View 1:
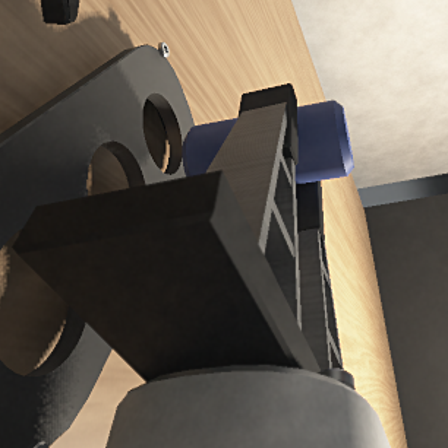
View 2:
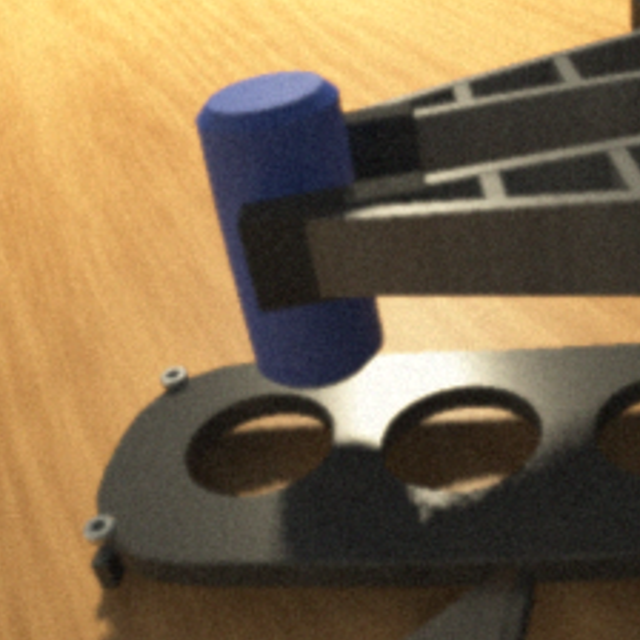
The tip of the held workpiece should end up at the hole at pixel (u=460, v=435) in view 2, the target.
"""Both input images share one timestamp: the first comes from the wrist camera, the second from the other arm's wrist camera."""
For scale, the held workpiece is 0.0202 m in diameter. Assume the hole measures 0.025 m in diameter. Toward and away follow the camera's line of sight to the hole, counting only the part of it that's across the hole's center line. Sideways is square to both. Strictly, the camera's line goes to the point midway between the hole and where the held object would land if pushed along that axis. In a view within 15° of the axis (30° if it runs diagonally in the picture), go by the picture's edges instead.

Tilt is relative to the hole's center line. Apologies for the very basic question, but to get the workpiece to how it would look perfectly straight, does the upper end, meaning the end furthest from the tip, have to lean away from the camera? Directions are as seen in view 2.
No
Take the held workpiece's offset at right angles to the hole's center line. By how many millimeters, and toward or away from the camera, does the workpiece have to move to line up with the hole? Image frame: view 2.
12 mm toward the camera.
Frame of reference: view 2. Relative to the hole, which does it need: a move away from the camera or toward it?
toward
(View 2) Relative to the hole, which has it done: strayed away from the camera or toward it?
away
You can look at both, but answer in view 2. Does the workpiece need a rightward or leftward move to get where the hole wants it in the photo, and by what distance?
Rightward, 18 mm
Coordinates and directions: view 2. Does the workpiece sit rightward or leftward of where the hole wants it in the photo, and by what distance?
Leftward, 18 mm
